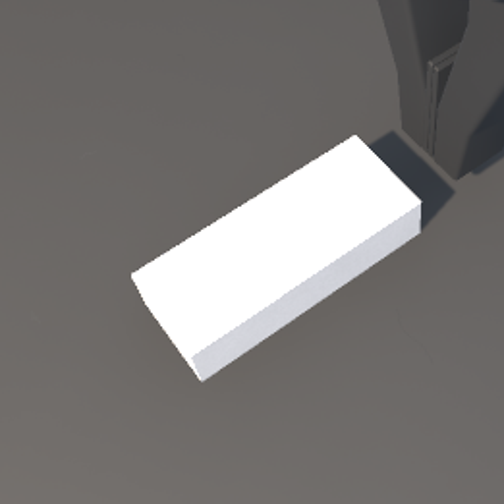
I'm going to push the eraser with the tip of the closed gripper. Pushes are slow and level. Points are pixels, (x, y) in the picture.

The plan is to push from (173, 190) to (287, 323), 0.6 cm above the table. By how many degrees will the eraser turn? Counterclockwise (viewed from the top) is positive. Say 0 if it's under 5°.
51
